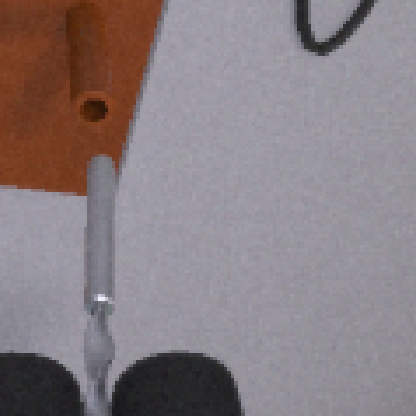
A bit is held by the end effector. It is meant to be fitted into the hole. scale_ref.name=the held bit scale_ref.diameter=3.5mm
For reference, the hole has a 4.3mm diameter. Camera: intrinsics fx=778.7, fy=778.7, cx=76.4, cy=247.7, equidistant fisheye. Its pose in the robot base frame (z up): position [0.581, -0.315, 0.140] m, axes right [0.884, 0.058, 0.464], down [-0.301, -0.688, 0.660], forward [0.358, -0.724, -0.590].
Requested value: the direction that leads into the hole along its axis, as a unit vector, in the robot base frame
[0.43, -0.06, -0.90]

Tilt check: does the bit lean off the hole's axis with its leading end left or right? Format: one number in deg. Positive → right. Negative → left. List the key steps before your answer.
Leading end at [101, 164]
30 mm back along its center line: [99, 341]
If it were straight, that would be at [118, 337]
The difference has a component of 19.2 px left
At about 9.54 px/mm, that's 19.2 / 9.54 = 2.0 mm
Its tail end leans asin(2.0 / 30) = 4° that way, so its leading end points right
Answer: 4

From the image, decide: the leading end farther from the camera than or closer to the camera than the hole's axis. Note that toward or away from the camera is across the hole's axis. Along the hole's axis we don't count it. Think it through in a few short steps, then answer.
Leading end at [101, 164], hole at [93, 110]
Gap along the axis ≈ 18.5 mm
Pushed straight in, it lands at [93, 91]
Its miss has a component of 19.2 px closer to the camera
Scale that way ≈ 5.49 px/mm
Offset = 19.2 / 5.49 = 3.5 mm
Answer: closer
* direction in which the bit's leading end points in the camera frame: [0.03, -0.70, 0.72]
